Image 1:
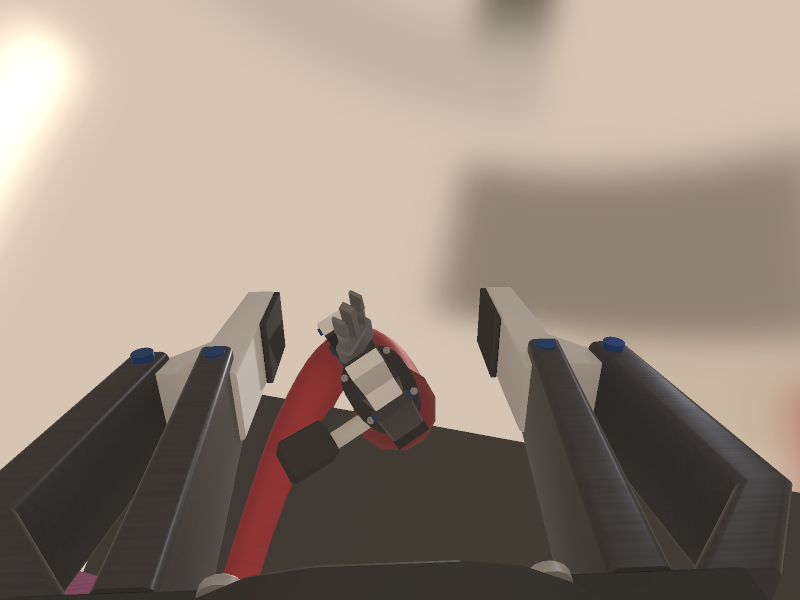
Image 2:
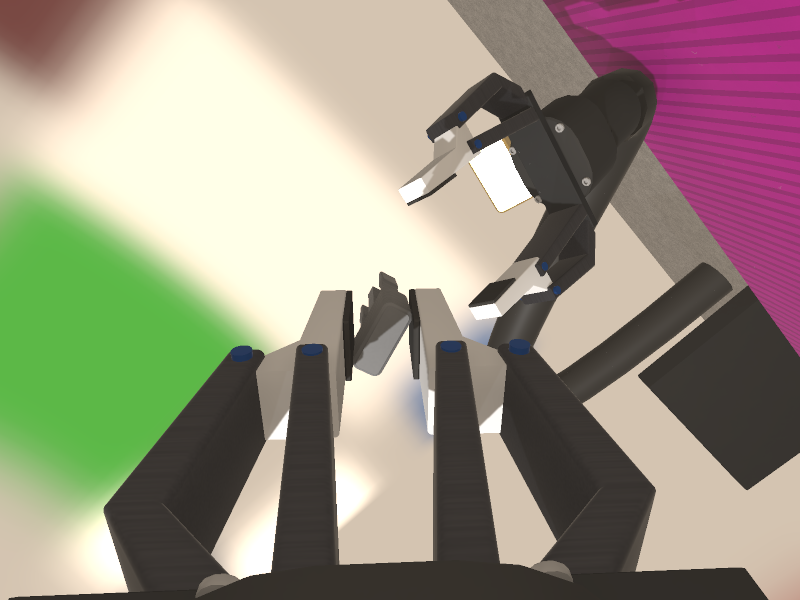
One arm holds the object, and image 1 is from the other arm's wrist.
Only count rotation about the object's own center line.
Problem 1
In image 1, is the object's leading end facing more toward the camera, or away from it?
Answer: Toward
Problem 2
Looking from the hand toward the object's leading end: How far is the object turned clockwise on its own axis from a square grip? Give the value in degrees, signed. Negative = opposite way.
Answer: 29
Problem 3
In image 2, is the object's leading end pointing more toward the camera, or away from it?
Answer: Away
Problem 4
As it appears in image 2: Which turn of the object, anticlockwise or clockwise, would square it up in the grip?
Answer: Anticlockwise
